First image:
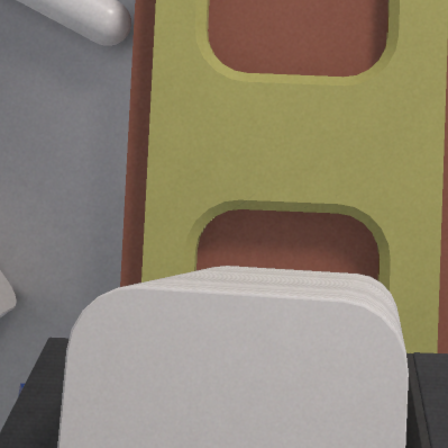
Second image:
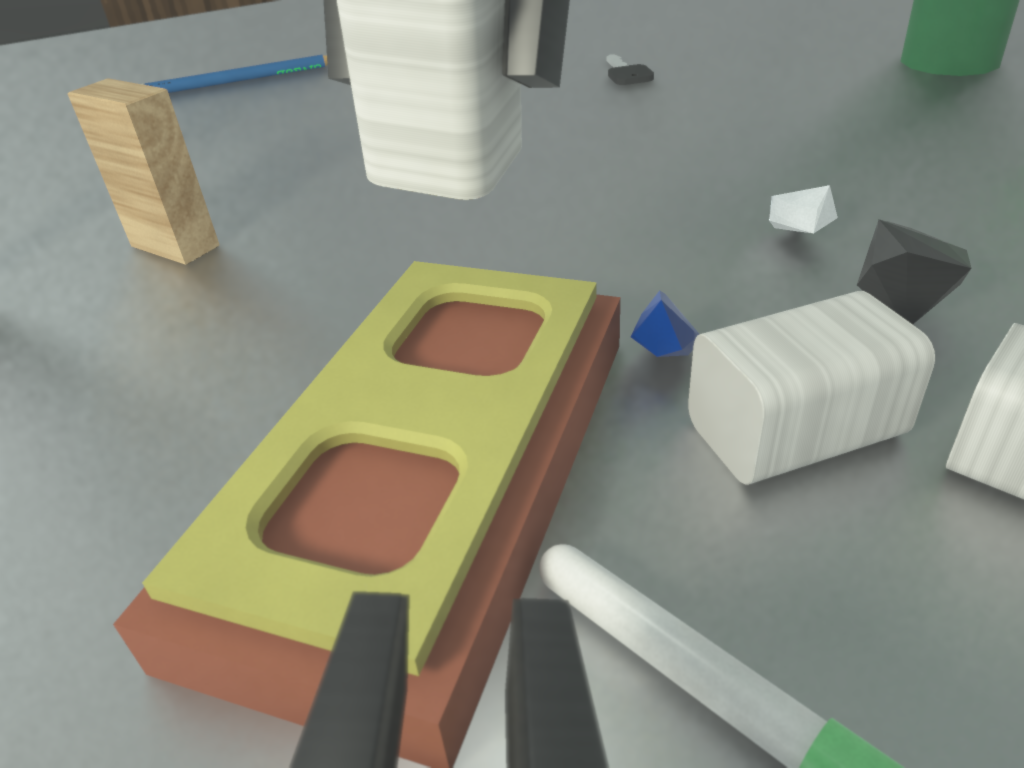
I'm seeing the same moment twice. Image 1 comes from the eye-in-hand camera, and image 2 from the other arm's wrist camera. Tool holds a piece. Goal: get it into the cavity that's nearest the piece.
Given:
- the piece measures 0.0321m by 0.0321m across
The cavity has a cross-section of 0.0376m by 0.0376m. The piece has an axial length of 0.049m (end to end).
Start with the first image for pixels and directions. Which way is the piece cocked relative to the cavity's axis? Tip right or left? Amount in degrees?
4° right
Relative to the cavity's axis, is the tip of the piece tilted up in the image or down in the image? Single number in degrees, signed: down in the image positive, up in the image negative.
+5
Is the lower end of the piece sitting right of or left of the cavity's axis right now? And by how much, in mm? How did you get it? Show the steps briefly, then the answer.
Tip at x=285, y=381, cavity at x=285, y=306
Gap along the axis ≈ 47.1 mm
Pushed straight in, it lands at x=294, y=319
Its miss has a component of 9.1 px right
Scale that way ≈ 4.98 px/mm
Offset = 9.1 / 4.98 = 1.8 mm
So: 1.8 mm right
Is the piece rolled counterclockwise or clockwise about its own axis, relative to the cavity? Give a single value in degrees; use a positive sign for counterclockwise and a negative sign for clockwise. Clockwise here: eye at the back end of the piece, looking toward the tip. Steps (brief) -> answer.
Across its tip, its midline runs from x=177, y=373 to x=395, y=388
Matched to the cavity, that would run from x=177, y=374 to x=395, y=387
So it's rolled about 1° clockwise
So: -1
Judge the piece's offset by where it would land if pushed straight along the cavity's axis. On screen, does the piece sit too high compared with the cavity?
No
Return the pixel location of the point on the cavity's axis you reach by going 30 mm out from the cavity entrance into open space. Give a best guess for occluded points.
x=278, y=337
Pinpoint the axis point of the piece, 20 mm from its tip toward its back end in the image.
x=267, y=408
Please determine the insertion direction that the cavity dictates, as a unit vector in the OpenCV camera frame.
[0.00, 0.05, 1.00]
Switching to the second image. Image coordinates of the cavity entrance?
x=469, y=325
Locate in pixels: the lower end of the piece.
x=446, y=160
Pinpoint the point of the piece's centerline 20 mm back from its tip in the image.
x=438, y=80
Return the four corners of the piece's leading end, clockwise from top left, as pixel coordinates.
x=413, y=122, x=528, y=139, x=483, y=204, x=357, y=182
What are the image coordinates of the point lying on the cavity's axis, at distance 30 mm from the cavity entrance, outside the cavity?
x=457, y=228
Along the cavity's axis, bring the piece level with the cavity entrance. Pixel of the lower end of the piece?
x=466, y=319
